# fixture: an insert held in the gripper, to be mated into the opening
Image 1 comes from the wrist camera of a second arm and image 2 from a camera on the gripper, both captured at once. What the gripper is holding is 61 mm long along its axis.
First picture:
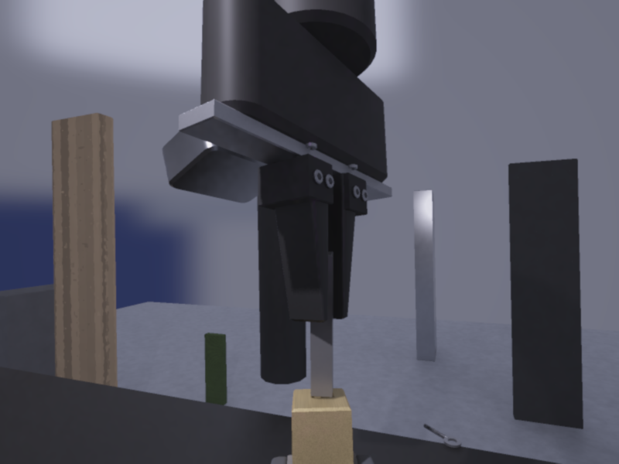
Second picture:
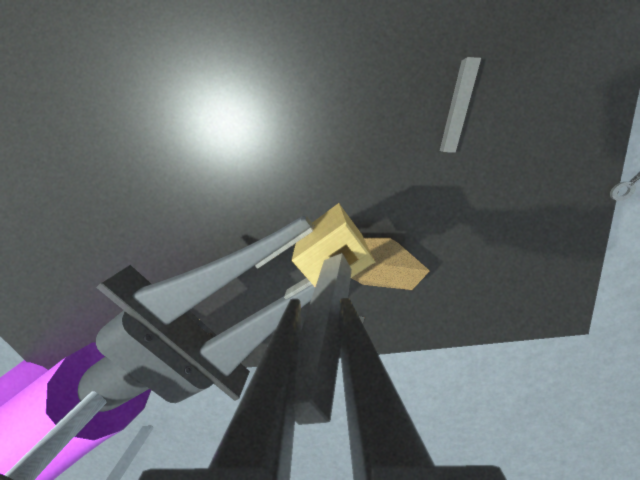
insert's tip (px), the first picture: (322, 391)
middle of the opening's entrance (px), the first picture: (322, 394)
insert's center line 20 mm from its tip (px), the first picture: (322, 347)
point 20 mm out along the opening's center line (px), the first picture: (320, 347)
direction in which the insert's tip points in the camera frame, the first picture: [0.01, 0.99, 0.11]
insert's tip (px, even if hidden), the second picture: (337, 264)
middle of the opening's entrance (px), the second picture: (344, 258)
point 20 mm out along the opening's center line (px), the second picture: (349, 280)
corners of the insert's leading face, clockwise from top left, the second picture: (325, 260), (341, 253), (350, 268), (334, 274)
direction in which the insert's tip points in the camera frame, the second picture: [0.19, -0.48, 0.85]
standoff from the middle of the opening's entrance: 2.0 mm
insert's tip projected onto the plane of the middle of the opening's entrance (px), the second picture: (337, 262)
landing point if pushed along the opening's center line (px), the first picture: (322, 396)
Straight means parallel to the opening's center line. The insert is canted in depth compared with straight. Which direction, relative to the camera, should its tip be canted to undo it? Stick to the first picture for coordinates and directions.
Toward the camera
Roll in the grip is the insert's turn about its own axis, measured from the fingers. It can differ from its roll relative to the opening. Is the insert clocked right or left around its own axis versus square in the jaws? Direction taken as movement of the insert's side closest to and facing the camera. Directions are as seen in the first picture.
right
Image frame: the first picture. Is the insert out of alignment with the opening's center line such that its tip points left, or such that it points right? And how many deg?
1° left
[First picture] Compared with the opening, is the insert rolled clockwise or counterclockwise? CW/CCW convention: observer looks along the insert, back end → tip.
clockwise
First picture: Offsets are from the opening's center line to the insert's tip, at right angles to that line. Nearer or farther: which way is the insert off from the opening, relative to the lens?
Nearer
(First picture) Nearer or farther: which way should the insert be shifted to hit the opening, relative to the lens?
Farther
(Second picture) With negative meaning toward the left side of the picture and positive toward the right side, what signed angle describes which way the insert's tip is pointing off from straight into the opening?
+13°
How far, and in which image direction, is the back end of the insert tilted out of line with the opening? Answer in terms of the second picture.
13° to the left
